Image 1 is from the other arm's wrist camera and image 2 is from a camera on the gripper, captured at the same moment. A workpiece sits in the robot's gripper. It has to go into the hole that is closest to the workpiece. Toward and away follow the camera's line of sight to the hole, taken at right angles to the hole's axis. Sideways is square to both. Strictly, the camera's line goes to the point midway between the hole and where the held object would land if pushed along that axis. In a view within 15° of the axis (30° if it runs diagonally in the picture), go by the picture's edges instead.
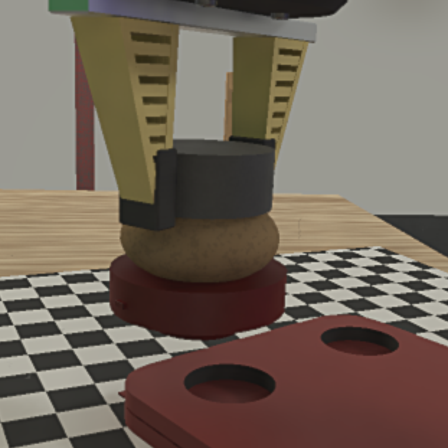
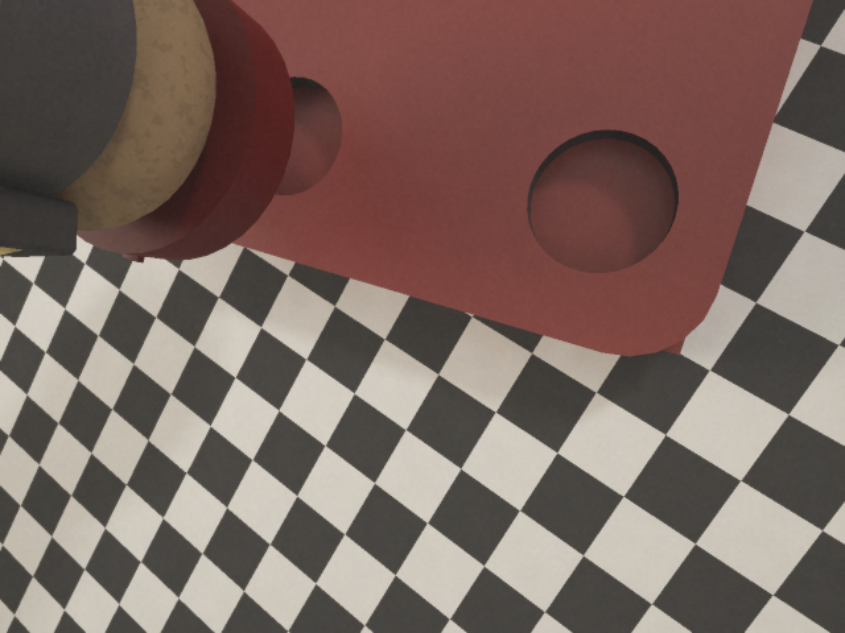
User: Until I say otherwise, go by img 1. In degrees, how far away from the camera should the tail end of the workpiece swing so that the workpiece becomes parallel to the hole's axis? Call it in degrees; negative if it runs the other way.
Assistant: 0.0

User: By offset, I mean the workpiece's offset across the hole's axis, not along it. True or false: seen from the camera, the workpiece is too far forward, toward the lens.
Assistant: True

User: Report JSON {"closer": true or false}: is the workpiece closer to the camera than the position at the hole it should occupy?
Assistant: {"closer": true}

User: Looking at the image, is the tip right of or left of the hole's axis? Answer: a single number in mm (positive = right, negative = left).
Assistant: -10

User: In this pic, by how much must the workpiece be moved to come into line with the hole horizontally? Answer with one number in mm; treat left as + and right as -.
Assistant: -10 mm
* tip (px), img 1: (197, 324)
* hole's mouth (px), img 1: (230, 382)
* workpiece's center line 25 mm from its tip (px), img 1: (200, 241)
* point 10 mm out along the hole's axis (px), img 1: (231, 351)
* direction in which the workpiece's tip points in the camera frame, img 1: [-0.05, 0.97, 0.24]
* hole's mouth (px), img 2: (288, 136)
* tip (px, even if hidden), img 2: (205, 141)
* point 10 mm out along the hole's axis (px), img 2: (263, 121)
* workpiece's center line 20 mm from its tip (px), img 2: (122, 104)
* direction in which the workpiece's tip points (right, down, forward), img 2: [0.32, 0.00, 0.95]
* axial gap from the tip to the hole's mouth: 18 mm
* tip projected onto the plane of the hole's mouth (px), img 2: (259, 166)
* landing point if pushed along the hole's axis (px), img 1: (195, 382)

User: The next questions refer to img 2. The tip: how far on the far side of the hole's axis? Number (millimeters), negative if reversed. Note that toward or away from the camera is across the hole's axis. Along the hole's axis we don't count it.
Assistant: 4

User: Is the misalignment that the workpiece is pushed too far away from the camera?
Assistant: Yes
